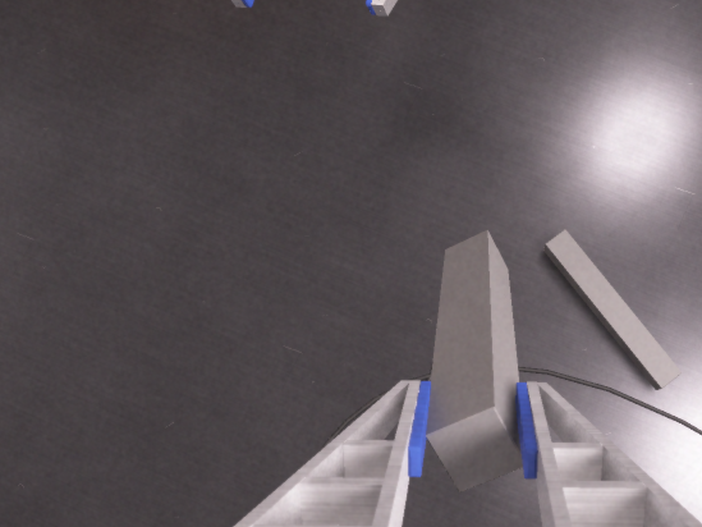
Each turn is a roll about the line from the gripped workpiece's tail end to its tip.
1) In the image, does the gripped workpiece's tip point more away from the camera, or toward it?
away
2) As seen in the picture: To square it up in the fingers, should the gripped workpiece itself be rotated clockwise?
yes
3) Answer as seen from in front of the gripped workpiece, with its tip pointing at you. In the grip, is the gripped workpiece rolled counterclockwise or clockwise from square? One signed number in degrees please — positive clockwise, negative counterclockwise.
+27
